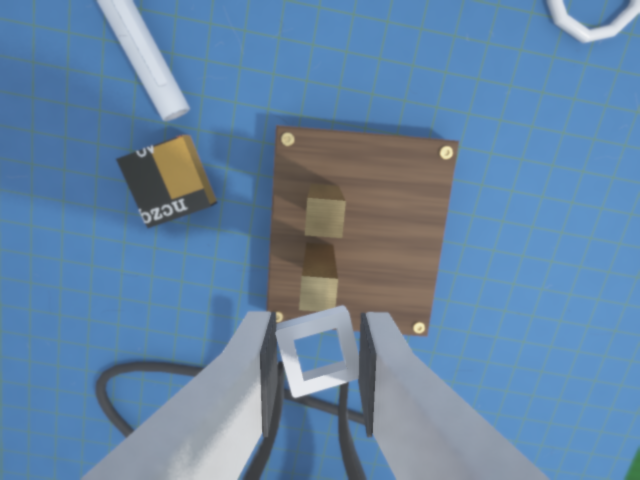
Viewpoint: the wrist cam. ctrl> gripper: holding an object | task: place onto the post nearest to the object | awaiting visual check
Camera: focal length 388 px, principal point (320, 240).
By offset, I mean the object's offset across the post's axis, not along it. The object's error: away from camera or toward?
Away from the camera.
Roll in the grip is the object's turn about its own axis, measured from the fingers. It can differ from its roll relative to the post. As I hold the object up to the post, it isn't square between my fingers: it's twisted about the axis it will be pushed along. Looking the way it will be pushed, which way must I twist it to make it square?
Clockwise
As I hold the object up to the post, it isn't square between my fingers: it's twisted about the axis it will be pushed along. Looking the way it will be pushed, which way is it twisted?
Counterclockwise
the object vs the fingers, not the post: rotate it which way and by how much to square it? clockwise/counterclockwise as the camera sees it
clockwise, 14°
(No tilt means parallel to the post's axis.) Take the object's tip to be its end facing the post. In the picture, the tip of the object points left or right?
left
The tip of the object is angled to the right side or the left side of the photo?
It is angled to the left side.
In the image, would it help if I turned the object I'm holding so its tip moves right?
Yes
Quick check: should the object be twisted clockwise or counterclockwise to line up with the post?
clockwise
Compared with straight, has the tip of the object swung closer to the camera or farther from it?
farther
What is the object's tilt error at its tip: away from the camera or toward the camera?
The tip is off by 4° away from the camera.
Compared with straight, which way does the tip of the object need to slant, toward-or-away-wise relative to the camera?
Toward the camera
